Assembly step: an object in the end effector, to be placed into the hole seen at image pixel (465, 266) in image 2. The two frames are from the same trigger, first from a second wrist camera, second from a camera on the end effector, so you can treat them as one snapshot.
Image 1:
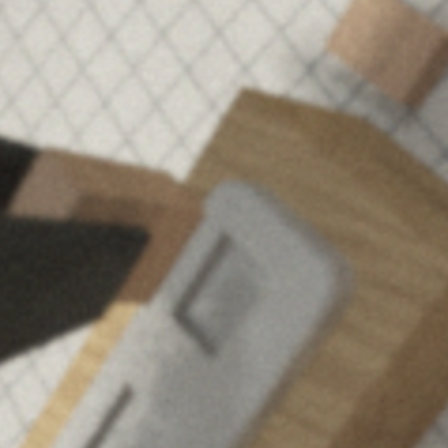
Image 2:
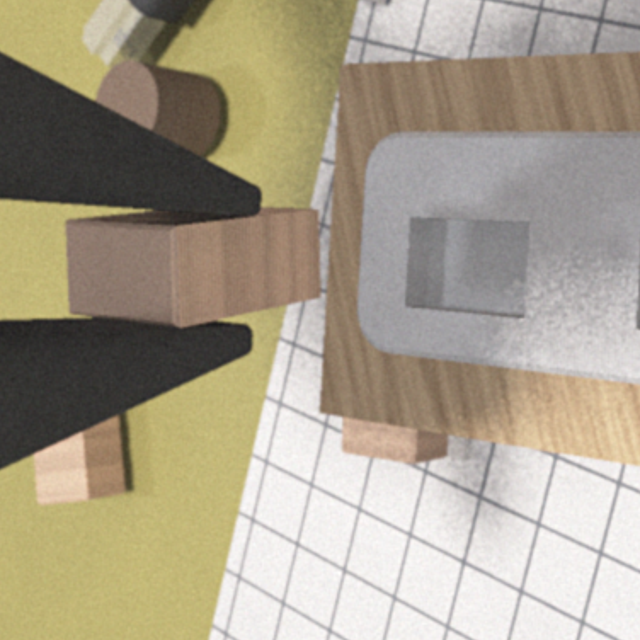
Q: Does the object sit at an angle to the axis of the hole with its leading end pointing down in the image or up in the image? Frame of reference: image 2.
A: up

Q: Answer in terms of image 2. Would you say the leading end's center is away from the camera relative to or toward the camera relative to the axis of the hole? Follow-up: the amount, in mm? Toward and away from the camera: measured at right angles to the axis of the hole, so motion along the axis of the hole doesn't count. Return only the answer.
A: away, 12 mm

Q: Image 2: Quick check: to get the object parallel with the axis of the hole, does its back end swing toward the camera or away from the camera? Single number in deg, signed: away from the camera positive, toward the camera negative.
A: 0
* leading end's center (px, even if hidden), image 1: (162, 238)
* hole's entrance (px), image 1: (217, 295)
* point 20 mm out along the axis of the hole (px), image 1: (133, 299)
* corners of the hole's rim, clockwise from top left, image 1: (222, 230), (269, 275), (211, 361), (168, 315)
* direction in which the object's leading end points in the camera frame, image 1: [0.62, 0.14, 0.77]
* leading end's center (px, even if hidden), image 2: (268, 249)
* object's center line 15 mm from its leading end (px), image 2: (169, 264)
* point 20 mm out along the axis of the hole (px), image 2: (366, 263)
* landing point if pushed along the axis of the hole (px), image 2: (390, 254)
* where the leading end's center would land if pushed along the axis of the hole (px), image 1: (258, 241)

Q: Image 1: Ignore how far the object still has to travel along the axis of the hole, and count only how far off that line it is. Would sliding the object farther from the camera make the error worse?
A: No
